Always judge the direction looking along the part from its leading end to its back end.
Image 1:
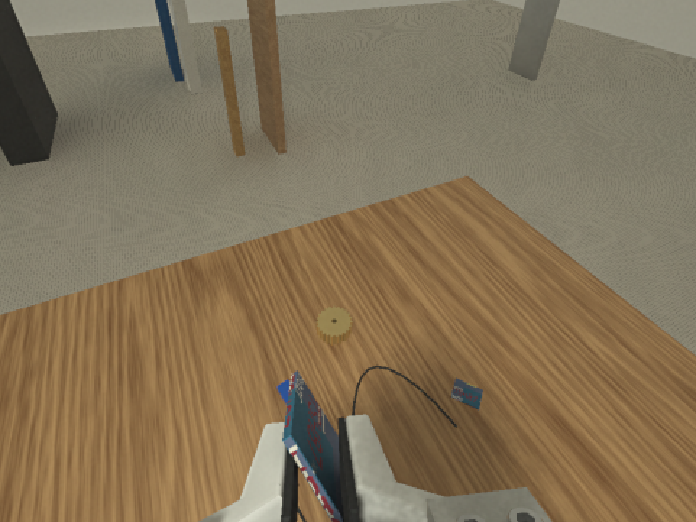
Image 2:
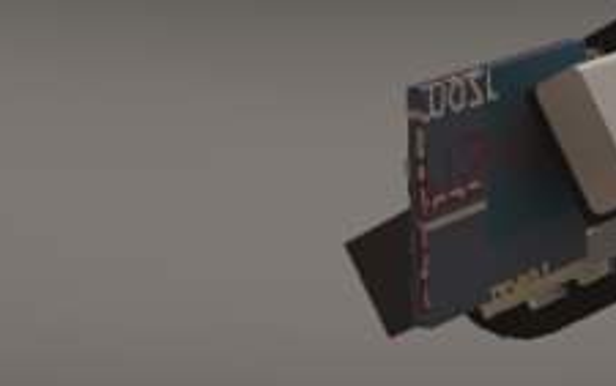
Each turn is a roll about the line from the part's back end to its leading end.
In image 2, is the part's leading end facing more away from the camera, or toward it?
Toward

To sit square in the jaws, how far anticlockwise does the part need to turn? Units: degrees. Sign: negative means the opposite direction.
30
